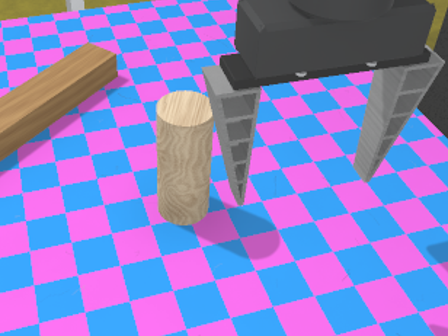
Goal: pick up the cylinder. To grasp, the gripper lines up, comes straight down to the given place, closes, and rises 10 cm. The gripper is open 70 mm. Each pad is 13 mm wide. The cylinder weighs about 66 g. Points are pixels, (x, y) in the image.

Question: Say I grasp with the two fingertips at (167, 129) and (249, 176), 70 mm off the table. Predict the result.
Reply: A finger hits the cylinder on the way in.
